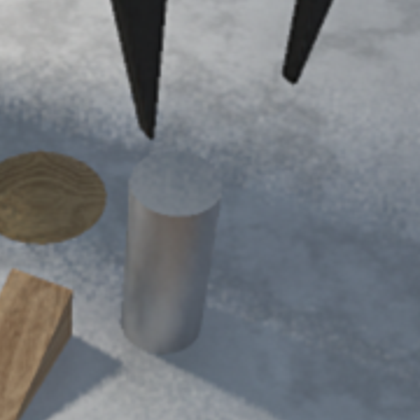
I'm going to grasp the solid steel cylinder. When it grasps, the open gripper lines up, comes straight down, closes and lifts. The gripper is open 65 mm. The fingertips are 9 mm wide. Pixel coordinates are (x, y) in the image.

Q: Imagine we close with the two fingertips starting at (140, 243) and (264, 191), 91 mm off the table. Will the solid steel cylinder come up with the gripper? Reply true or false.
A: false
